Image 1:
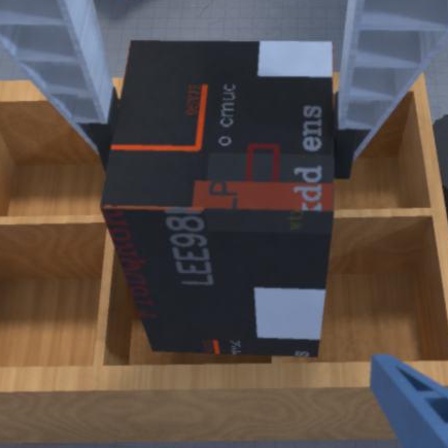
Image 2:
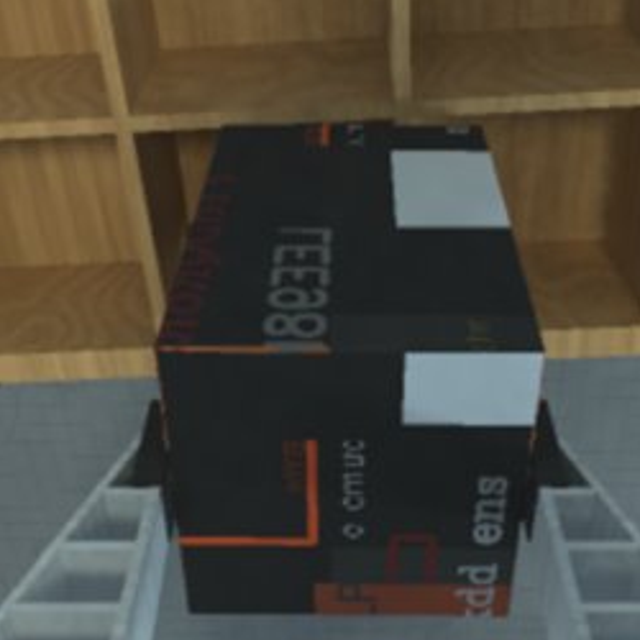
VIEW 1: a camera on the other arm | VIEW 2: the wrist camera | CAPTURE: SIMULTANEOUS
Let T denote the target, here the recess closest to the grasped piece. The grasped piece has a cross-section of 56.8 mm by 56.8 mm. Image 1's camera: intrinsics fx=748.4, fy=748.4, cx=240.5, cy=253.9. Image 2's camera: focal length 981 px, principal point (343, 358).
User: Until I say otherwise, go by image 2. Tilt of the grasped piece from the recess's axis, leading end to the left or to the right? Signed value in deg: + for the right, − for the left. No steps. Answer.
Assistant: +1
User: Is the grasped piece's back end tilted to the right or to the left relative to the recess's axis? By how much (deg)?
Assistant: 1° left
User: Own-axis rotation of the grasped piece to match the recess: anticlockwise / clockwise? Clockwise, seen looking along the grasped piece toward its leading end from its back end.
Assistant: anticlockwise
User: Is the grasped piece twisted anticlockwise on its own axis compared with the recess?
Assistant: no
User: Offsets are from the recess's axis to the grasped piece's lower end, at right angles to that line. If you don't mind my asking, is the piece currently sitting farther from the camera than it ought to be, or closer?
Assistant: closer
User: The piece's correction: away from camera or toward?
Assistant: Away from the camera.
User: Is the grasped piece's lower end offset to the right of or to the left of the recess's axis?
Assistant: right
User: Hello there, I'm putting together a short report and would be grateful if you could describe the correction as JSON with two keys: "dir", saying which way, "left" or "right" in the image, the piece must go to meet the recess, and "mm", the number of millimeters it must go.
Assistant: {"dir": "left", "mm": 17.9}
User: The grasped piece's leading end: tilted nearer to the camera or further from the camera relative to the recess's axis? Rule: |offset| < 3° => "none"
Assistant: none
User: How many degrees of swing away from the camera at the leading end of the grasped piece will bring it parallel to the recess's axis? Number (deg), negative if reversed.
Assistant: -1
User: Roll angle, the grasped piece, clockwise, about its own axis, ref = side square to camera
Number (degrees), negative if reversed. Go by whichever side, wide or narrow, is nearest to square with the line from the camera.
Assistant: 0
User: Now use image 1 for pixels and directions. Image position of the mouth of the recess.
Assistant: (189, 288)
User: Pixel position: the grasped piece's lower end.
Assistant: (239, 281)
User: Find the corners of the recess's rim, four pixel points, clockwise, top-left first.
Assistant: (116, 222), (268, 219), (272, 363), (102, 365)
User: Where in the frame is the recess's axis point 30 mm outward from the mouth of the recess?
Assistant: (181, 247)
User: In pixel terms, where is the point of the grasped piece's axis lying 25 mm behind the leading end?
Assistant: (236, 246)
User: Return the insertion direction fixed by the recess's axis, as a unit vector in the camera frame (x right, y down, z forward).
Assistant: [0.04, 0.49, 0.87]
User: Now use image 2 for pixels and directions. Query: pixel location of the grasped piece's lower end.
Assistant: (351, 239)
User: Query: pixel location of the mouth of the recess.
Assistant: (275, 241)
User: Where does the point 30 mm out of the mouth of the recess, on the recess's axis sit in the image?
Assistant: (267, 309)
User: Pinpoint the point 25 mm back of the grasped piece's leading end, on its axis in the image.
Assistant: (350, 294)
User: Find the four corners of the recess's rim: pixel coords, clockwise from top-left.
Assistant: (131, 132), (395, 118), (401, 337), (173, 347)
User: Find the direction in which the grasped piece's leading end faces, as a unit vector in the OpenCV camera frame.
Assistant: [0.01, -0.57, 0.82]
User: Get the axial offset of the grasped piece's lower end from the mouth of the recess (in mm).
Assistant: 2.8
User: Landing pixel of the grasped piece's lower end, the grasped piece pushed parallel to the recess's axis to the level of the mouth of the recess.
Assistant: (351, 234)
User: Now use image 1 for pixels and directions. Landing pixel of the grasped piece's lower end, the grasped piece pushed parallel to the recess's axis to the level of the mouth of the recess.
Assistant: (239, 285)
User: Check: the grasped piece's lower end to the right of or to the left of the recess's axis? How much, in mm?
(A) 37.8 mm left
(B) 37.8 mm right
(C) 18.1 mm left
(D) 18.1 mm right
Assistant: D
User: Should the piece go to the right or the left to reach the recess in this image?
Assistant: The left
